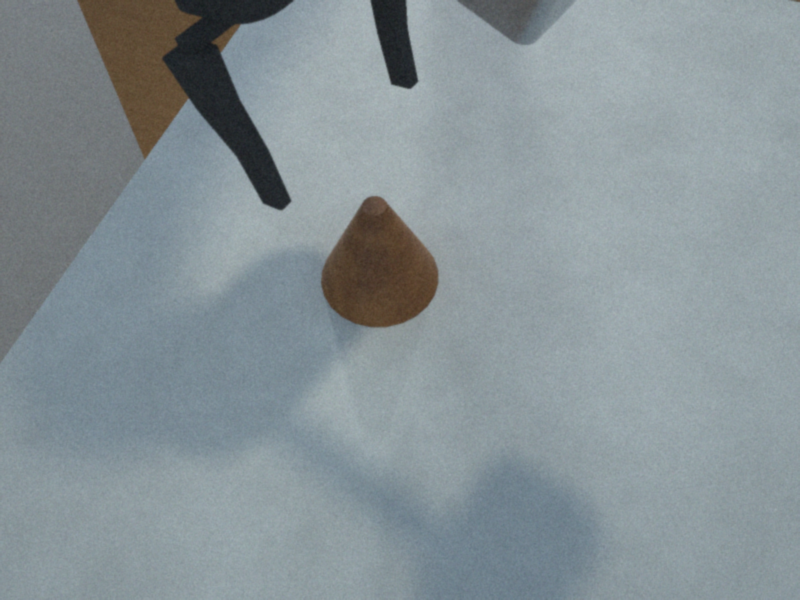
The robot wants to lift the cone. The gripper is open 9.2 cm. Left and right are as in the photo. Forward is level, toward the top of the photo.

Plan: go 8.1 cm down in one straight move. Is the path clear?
Yes.
